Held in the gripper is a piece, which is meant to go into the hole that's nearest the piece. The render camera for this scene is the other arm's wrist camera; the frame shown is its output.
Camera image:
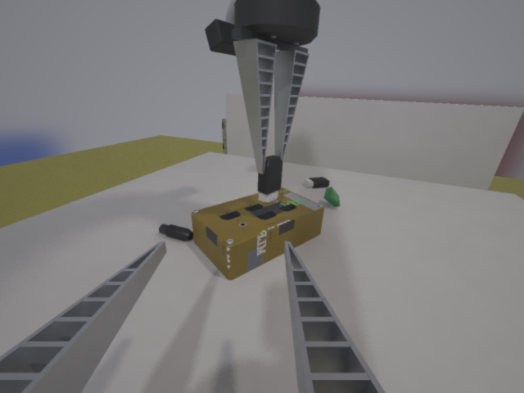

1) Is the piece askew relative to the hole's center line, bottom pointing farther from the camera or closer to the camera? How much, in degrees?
0°

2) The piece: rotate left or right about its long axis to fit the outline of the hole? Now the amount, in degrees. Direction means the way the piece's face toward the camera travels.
left, 11°

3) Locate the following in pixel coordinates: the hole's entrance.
(267, 215)

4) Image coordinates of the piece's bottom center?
(269, 198)

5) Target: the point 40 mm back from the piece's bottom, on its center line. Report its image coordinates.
(270, 165)

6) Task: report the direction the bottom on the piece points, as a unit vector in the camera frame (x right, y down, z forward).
[-0.04, 0.91, 0.41]

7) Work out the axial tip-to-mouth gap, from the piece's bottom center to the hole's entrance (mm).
21.9 mm

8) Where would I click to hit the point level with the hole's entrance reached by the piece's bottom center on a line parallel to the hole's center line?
(268, 215)

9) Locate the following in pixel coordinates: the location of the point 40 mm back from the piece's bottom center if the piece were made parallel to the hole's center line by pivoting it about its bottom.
(270, 165)
